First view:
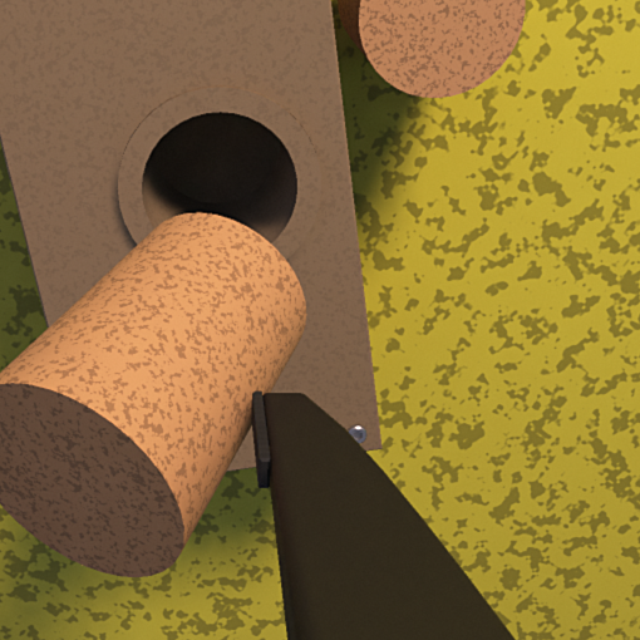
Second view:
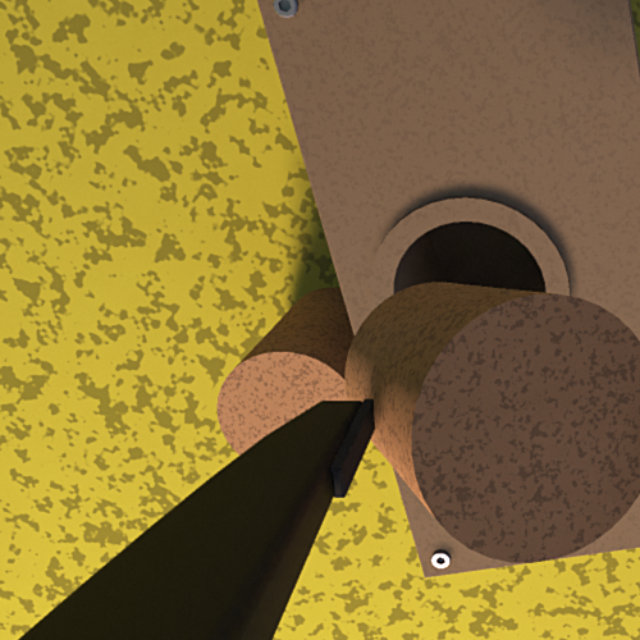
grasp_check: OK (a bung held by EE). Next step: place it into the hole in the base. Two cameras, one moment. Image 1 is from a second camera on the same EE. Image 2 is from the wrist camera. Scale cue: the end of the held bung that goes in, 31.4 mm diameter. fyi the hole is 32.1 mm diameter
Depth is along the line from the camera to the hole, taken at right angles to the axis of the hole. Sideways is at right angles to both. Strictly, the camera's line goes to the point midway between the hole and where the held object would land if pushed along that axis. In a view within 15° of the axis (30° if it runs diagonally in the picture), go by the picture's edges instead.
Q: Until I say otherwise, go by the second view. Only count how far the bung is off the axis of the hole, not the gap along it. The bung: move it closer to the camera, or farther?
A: Farther

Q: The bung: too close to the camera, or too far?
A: Too close

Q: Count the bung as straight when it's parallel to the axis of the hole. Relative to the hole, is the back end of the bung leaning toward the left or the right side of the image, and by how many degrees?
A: Toward the right side, 19 degrees

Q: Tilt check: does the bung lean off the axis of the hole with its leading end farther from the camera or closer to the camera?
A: farther

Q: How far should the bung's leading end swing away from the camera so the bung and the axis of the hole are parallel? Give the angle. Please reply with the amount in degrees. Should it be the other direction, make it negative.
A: -25
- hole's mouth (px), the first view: (219, 189)
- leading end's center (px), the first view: (220, 292)
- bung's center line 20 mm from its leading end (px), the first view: (161, 368)
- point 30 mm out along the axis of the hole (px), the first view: (222, 236)
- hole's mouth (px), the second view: (470, 294)
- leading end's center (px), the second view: (436, 372)
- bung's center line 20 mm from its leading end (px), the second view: (477, 394)
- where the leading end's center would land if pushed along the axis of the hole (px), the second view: (471, 274)
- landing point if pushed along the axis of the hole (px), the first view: (216, 210)
